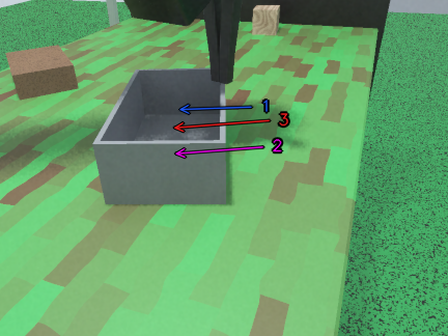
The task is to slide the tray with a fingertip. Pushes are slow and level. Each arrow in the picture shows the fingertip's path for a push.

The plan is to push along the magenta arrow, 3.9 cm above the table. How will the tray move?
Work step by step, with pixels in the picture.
The push goes from (263, 147) to (176, 153).
In the picture, it goes mostly left.
The center of mass is at (174, 132). Projected to the push's height, it's at (172, 112).
The push's line passes below the center of mass.
Pushing left, below the center of mass, turns it clockwise.
Answer: It slides, and turns clockwise by about 20° (seen from above).
